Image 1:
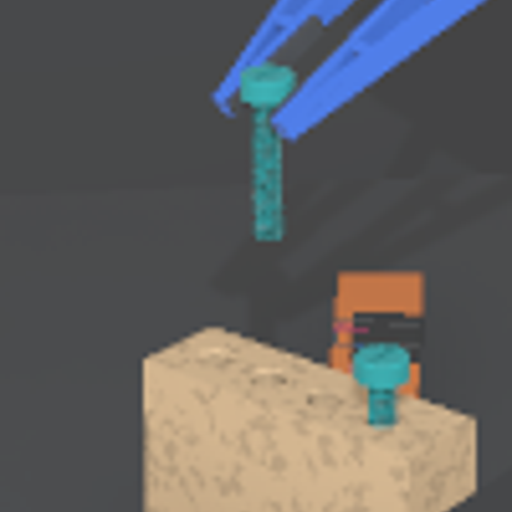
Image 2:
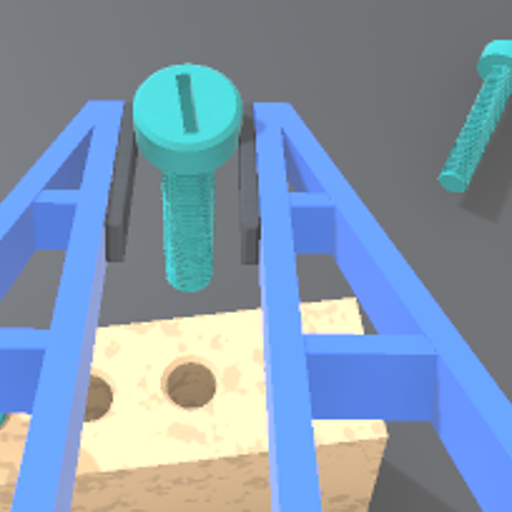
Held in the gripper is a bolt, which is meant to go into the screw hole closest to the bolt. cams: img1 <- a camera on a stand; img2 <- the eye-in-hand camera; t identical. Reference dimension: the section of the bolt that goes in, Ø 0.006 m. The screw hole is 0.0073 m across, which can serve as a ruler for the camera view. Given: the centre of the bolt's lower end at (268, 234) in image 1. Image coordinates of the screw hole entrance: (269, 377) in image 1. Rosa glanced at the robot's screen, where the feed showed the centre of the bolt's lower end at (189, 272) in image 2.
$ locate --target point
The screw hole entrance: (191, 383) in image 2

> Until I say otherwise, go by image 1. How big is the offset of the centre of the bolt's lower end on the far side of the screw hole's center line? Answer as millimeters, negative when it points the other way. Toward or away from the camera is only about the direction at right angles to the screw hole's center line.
0
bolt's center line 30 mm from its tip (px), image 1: (267, 98)
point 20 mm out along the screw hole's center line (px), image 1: (268, 289)
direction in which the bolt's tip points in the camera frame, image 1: [0.01, 0.94, 0.34]
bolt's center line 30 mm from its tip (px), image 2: (187, 133)
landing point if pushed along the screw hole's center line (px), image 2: (191, 384)
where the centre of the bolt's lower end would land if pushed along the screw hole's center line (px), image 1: (270, 377)
